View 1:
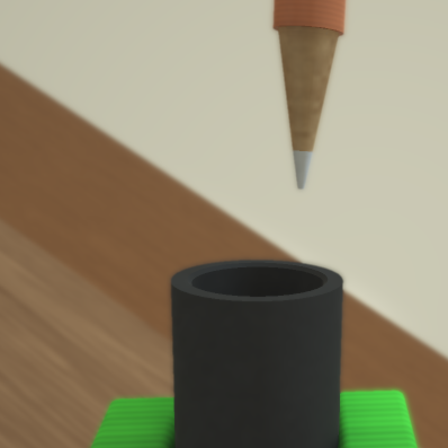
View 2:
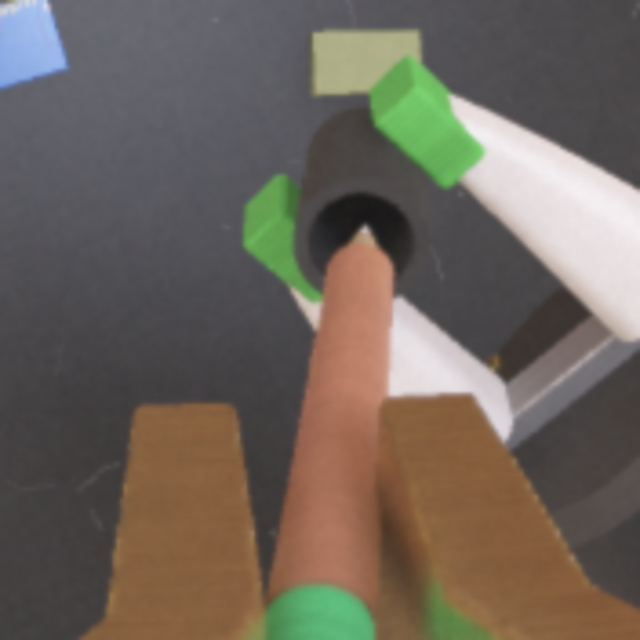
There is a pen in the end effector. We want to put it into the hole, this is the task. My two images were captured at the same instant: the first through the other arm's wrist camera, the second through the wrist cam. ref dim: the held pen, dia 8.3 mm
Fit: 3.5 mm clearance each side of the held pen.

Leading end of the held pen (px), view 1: [300, 189]
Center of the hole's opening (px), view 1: [258, 278]
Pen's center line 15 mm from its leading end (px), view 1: [307, 60]
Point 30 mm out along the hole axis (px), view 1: [258, 8]
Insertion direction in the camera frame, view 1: [-0.04, 0.97, 0.24]
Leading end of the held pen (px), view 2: [364, 230]
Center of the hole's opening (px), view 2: [360, 244]
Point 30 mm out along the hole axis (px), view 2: [355, 334]
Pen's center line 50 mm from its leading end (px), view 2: [348, 381]
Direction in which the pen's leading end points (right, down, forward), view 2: [0.21, -0.28, 0.94]
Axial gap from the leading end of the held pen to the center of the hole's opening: 10.1 mm
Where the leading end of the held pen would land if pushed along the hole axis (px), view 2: [366, 204]
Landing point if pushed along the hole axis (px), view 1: [299, 270]
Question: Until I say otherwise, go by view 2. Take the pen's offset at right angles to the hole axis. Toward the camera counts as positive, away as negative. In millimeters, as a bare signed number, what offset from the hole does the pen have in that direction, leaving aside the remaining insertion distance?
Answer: 6.2
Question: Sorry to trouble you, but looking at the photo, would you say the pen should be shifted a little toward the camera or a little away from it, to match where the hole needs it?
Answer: away
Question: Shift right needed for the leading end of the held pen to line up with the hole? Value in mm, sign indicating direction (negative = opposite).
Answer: -0.5
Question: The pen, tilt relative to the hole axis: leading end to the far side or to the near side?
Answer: Far side
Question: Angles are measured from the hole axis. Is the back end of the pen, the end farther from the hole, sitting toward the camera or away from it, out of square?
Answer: Toward the camera
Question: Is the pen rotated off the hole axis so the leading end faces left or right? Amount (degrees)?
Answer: Right, 1°
